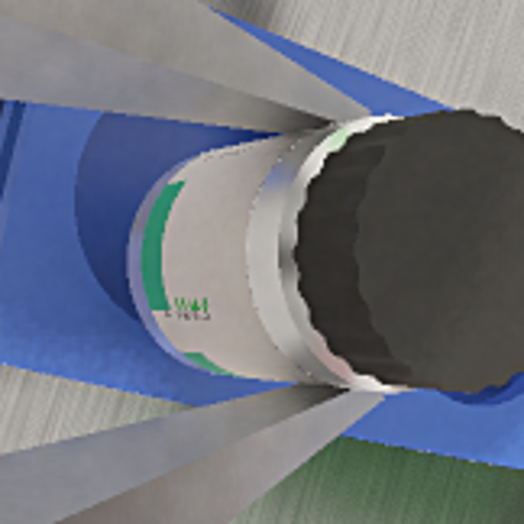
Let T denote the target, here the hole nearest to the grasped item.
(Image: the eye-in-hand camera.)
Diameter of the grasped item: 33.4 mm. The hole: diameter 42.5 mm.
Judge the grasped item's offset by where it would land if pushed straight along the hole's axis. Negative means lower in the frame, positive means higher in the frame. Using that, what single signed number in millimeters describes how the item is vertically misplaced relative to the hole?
-9.4 mm
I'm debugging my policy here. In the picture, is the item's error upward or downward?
Downward
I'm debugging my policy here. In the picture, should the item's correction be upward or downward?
Upward
